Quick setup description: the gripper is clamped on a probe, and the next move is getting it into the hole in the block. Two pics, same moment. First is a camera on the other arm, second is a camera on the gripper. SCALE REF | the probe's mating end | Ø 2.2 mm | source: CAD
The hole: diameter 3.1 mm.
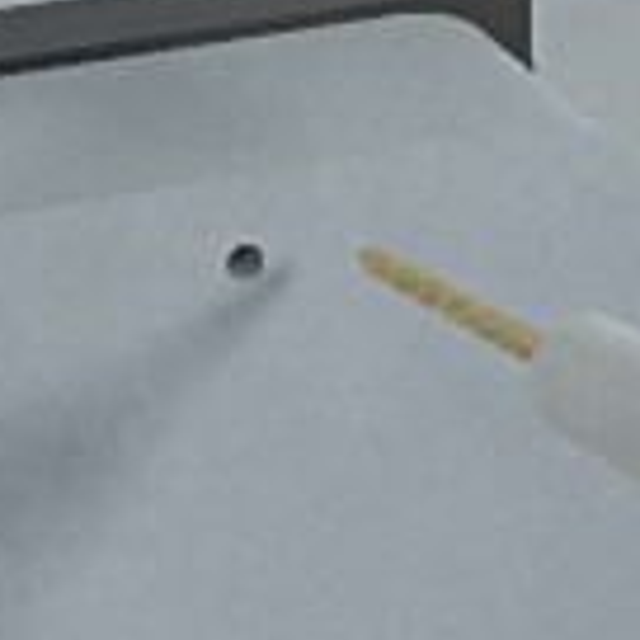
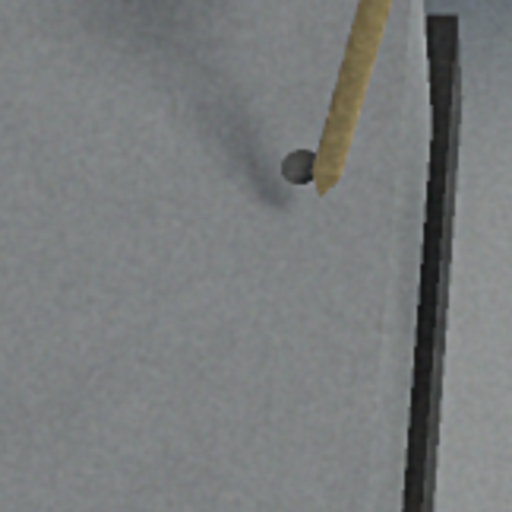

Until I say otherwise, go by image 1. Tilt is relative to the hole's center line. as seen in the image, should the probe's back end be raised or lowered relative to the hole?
it should be lowered.
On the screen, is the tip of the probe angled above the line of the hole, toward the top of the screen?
No
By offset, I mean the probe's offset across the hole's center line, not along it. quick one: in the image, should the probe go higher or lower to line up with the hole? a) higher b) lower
b
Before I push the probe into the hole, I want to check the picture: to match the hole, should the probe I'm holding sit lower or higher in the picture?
lower
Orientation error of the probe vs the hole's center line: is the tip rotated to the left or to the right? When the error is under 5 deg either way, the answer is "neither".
neither
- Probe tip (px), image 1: (360, 252)
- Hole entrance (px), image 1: (245, 262)
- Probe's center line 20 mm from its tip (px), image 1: (455, 304)
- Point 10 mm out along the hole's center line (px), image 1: (283, 314)
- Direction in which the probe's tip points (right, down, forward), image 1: [-0.32, -0.08, 0.94]
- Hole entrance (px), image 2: (301, 166)
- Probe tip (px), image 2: (320, 195)
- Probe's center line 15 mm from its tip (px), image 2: (351, 85)
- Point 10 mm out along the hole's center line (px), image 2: (291, 92)
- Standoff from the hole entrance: 7.4 mm
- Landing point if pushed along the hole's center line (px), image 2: (326, 248)
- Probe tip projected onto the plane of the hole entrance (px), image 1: (329, 216)
